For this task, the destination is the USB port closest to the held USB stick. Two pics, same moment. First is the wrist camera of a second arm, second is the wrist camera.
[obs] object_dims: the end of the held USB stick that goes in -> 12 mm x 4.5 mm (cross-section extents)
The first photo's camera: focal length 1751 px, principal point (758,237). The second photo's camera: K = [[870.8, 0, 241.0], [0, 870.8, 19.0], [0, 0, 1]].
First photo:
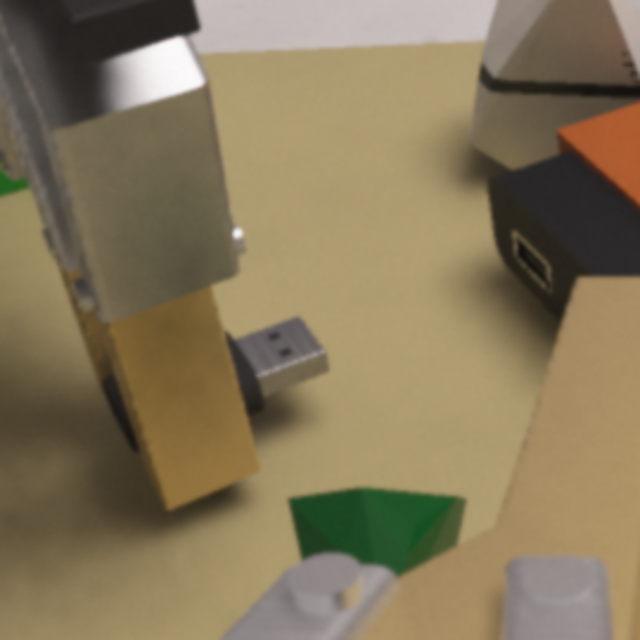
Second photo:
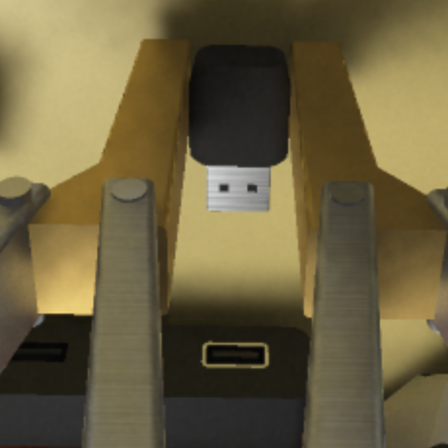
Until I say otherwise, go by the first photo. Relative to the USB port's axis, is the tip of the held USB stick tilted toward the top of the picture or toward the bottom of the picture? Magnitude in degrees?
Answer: 0°

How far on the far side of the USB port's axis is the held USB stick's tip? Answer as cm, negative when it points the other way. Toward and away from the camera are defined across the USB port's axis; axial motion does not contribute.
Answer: 0.01

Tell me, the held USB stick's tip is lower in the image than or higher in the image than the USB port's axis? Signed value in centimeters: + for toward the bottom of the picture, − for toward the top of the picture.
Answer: 0.01

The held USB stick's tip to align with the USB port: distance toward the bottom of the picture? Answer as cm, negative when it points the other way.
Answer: -0.01
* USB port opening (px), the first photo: (532,261)
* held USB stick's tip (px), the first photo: (315,343)
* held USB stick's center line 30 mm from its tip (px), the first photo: (135,409)
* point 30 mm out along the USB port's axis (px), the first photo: (373,320)
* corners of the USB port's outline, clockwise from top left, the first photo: (514,233), (547,266), (550,290), (517,257)
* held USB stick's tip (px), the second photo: (237,204)
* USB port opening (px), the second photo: (235,355)
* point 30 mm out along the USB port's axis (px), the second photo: (237,246)
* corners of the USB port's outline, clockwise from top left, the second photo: (206,344), (264,345), (265,365), (205,364)
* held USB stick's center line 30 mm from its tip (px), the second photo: (240,69)
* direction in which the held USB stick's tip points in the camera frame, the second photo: [-0.02, 0.89, 0.46]
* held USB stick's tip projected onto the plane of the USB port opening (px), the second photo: (235,354)
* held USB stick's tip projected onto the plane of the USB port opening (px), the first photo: (532,262)
